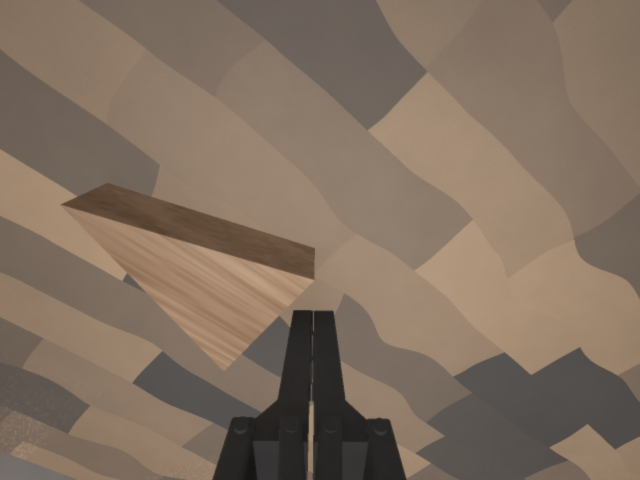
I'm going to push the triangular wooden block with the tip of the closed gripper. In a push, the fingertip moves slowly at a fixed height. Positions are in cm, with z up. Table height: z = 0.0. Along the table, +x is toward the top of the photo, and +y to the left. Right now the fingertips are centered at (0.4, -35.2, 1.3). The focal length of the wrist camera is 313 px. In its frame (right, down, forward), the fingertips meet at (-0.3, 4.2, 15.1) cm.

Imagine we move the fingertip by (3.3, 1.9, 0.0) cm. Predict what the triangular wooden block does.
It slides, and turns counterclockwise by about 30° (seen from above).

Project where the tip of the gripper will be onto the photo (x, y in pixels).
(269, 270)

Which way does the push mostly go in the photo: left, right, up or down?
up

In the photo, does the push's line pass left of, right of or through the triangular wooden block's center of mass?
Right of it

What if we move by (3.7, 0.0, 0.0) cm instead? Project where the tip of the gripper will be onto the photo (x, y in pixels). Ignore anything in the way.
(312, 260)

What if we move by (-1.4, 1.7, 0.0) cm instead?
(279, 349)

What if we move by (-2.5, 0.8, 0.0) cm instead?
(298, 365)

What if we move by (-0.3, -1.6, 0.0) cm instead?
(345, 333)
